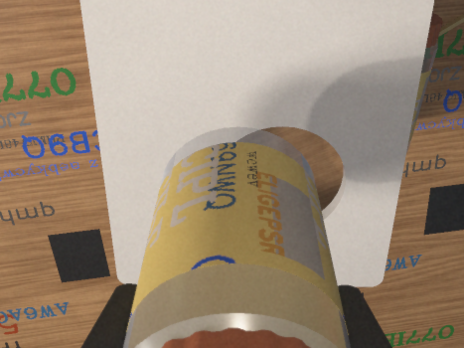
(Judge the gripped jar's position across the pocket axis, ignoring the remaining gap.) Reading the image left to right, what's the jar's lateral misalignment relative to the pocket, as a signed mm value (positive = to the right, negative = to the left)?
-14.0 mm
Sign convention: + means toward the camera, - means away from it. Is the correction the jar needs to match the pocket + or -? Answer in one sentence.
The correction is -.
